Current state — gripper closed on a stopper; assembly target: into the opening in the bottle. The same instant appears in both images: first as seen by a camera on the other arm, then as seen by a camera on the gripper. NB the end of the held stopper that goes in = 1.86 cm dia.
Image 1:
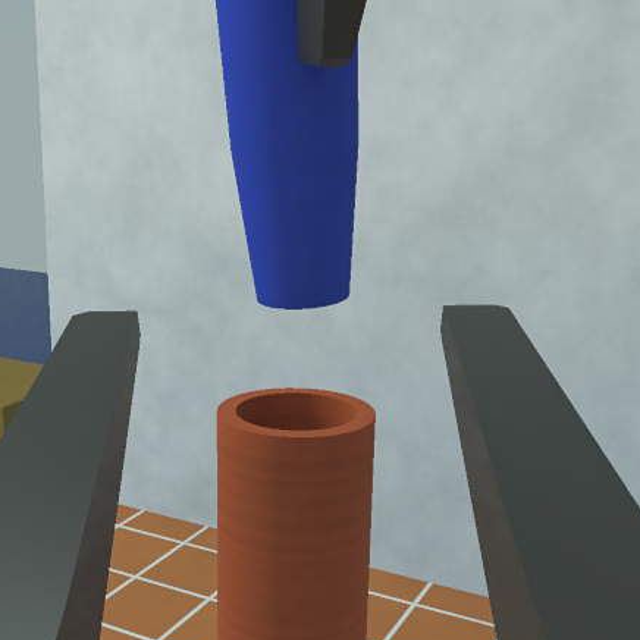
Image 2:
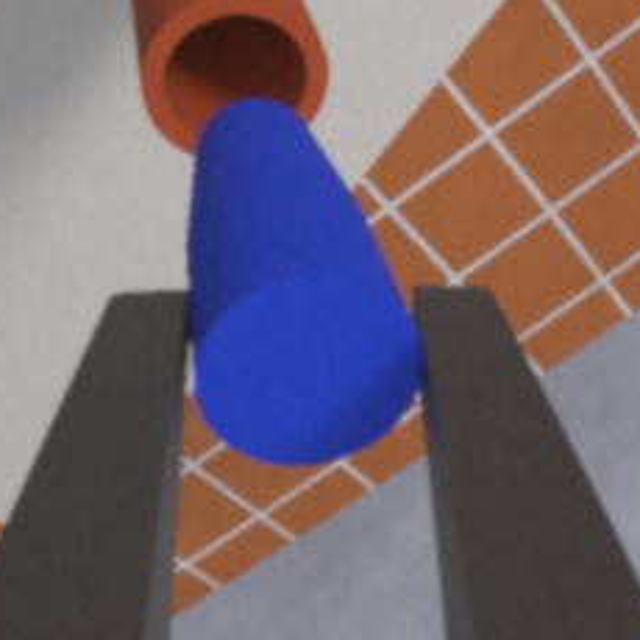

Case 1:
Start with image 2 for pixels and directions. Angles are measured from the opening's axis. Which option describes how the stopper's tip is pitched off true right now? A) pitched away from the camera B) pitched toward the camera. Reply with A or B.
A

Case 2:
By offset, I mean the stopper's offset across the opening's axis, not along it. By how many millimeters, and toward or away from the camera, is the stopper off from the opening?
1 mm away from the camera.

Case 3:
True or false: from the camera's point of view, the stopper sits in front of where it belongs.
False

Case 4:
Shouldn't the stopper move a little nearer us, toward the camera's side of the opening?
Yes
